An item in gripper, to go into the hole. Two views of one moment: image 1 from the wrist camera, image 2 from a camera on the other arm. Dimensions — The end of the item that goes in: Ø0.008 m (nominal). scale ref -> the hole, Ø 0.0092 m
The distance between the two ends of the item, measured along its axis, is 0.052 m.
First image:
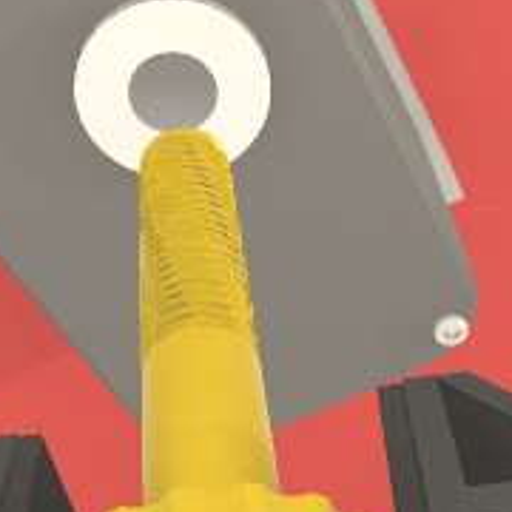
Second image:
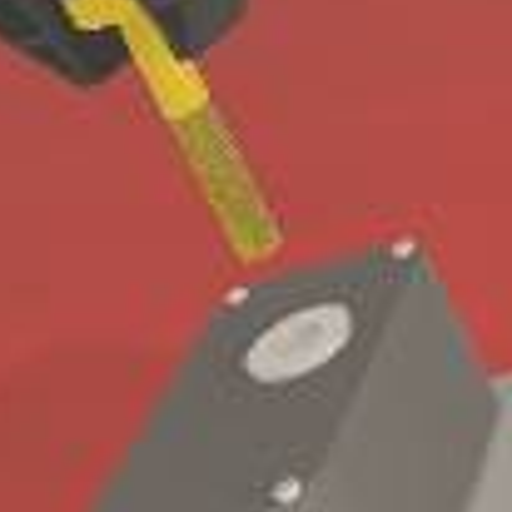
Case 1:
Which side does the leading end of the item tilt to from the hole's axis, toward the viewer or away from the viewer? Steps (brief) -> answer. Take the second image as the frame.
If it were straight, the item would be seen about 69° from end-on
It's seen about 68° from end-on
Its back end leans 69 - 68 = 1° toward the viewer, so its leading end points away from the viewer
Final answer: away
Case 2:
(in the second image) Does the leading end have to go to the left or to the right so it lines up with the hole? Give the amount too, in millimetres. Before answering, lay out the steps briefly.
Leading end at (260, 248), hole at (297, 339)
Gap along the axis ≈ 18.0 mm
Pushed straight in, it lands at (308, 333)
Its miss has a component of 12.2 px to the right
Scale that way ≈ 5.74 px/mm
Offset = 12.2 / 5.74 = 2.1 mm
Final answer: left, 2.1 mm
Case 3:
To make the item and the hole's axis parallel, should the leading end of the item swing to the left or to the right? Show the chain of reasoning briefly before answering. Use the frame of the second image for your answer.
Leading end at (260, 248)
30 mm back along its center line: (180, 92)
If it were straight, that would be at (174, 93)
The difference has a component of 5.8 px to the right
At about 6.25 px/mm, that's 5.8 / 6.25 = 0.9 mm
Its back end leans asin(0.9 / 30) = 2° that way, so its leading end points to the left
Final answer: right
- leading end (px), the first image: (184, 166)
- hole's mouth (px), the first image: (172, 93)
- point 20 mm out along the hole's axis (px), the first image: (170, 196)
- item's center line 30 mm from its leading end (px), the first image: (203, 399)
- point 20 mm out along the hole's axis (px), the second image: (243, 243)
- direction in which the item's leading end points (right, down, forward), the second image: [0.37, 0.77, 0.51]
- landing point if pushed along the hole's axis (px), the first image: (184, 77)
